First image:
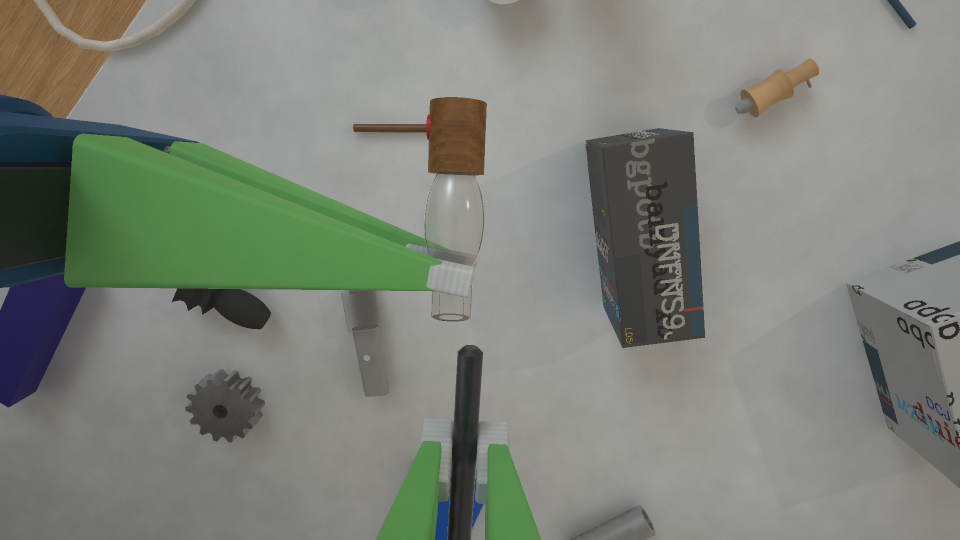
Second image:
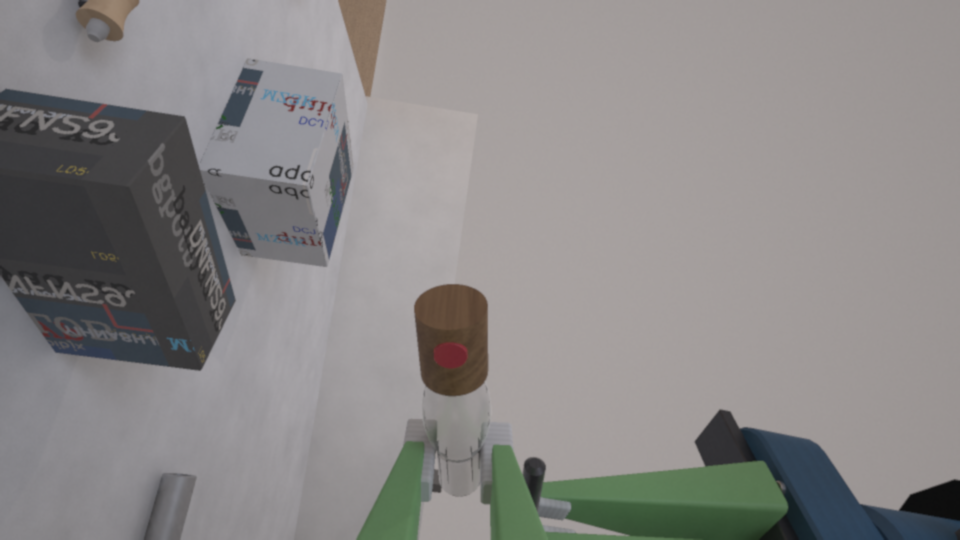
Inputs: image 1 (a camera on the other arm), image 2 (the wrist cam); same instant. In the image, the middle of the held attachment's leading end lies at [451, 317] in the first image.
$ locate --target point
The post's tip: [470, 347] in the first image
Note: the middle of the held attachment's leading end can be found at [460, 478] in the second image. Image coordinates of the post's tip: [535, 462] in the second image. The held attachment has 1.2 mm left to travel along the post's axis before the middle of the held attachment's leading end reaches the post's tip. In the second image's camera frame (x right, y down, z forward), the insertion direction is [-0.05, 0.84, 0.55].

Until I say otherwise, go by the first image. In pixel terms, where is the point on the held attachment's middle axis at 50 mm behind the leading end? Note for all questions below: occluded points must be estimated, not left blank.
[457, 134]
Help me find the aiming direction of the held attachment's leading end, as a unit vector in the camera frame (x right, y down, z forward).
[-0.04, 0.99, 0.12]
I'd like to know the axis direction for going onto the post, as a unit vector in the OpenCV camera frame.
[-0.06, 0.98, 0.19]
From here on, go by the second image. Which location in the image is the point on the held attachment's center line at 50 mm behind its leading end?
[452, 336]
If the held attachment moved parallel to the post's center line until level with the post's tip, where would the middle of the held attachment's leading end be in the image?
[460, 480]
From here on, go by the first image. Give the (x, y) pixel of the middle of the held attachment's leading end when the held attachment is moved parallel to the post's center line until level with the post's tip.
[450, 321]
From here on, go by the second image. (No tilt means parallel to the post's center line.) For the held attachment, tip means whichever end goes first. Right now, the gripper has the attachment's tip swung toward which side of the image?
Right
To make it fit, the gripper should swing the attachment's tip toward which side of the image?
Left
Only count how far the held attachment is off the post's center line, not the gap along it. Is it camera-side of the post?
Yes.
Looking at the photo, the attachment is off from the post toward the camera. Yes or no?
Yes
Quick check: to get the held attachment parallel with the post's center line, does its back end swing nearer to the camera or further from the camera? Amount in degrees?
Further, 1.8 deg
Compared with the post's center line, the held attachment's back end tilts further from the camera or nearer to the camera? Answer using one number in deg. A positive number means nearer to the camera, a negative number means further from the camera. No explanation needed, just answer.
1.8
